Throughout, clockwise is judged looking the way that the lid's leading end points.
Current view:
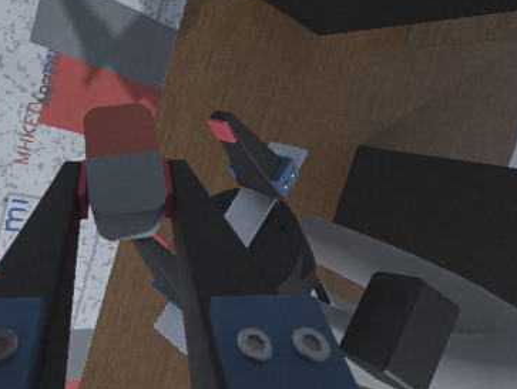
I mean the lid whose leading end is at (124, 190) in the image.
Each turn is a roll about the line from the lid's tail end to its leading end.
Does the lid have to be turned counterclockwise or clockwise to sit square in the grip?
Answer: clockwise
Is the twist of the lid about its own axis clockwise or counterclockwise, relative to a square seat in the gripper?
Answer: counterclockwise
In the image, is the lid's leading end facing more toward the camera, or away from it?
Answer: away
